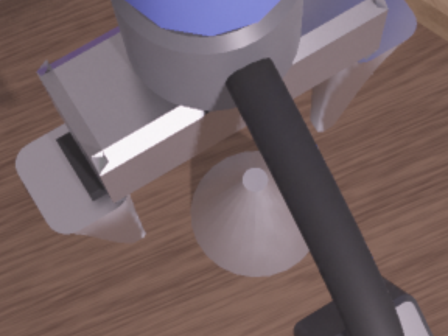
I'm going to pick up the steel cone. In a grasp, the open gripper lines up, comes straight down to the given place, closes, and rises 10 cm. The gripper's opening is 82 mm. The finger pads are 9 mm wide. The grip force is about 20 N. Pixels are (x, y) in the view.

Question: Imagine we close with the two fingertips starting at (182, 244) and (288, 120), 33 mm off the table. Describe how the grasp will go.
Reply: It slips out of the fingers as they lift.
